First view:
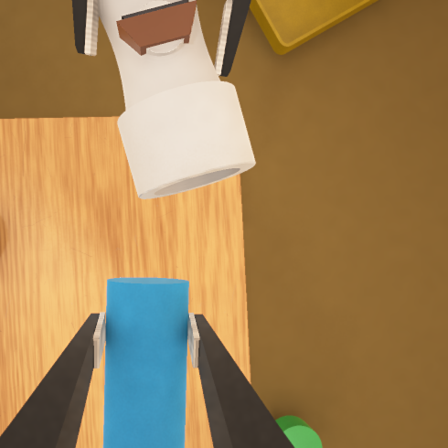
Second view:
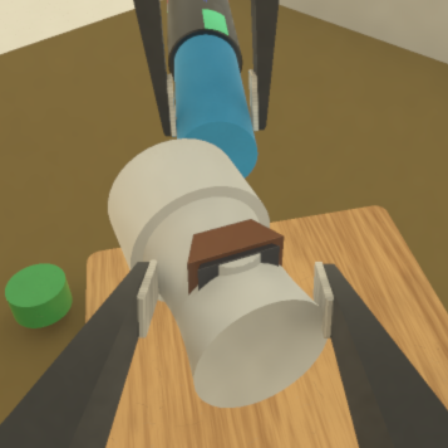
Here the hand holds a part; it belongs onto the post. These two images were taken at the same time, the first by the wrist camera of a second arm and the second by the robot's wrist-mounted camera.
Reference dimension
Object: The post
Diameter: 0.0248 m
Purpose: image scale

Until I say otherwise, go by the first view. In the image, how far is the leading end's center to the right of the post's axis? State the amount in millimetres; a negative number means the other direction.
13.5
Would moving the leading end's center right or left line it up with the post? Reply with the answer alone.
Left
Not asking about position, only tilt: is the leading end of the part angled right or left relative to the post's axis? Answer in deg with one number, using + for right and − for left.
17
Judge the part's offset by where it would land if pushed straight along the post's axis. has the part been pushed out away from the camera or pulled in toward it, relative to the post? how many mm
pulled in toward the camera, 7.5 mm
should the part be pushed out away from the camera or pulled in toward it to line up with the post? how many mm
pushed out away from the camera, 7.5 mm
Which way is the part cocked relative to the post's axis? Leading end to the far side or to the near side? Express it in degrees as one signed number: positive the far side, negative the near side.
1
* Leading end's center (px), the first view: (197, 182)
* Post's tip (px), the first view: (148, 280)
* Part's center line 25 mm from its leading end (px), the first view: (173, 96)
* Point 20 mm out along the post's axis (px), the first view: (150, 214)
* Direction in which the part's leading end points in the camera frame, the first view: [0.27, 0.96, 0.04]
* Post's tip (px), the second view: (217, 156)
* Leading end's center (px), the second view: (174, 196)
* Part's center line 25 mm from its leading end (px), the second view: (208, 257)
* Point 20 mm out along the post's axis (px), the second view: (223, 195)
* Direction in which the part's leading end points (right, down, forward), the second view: [-0.43, -0.54, 0.72]
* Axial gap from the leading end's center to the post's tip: 28.9 mm
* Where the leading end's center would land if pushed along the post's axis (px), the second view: (172, 136)
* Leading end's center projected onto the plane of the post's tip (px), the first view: (194, 283)
